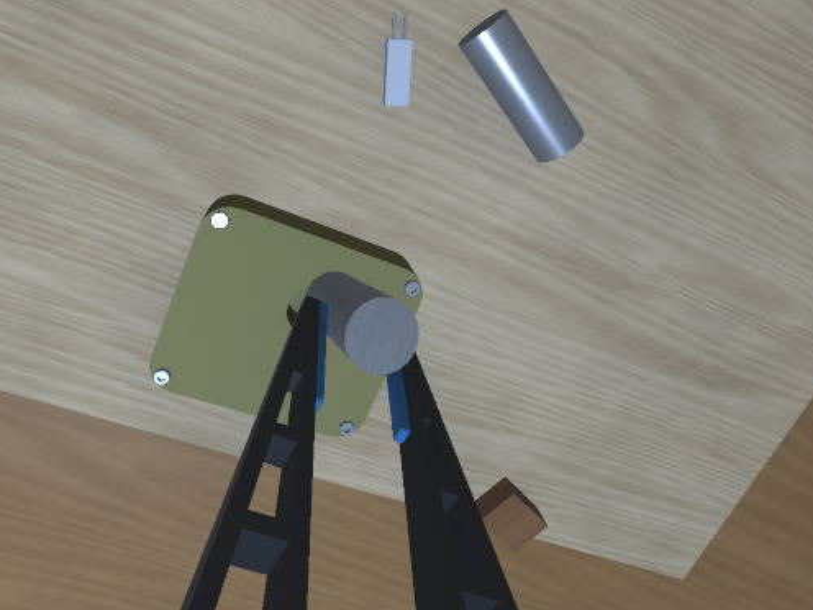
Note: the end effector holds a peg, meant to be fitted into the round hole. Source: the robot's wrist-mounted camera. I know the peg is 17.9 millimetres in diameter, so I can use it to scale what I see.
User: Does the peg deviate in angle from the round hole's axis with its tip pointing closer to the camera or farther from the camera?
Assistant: farther
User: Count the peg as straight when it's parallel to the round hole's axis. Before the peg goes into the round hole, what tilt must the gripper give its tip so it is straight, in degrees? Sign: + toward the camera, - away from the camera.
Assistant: +12°
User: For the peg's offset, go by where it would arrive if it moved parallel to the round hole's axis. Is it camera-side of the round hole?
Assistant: Yes.
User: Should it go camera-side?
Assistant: No.
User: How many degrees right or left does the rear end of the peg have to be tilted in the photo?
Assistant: 10° left.
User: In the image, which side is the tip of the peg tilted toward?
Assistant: Left
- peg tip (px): [333, 299]
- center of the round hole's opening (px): [314, 312]
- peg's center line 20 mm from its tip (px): [349, 311]
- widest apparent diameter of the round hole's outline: 56 px
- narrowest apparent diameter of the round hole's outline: 50 px
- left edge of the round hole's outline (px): [287, 317]
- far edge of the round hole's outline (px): [319, 337]
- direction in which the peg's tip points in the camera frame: [-0.28, -0.04, 0.96]
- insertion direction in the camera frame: [-0.13, -0.28, 0.95]
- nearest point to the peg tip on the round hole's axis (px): [316, 327]
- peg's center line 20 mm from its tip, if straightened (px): [339, 328]
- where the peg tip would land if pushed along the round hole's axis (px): [330, 285]
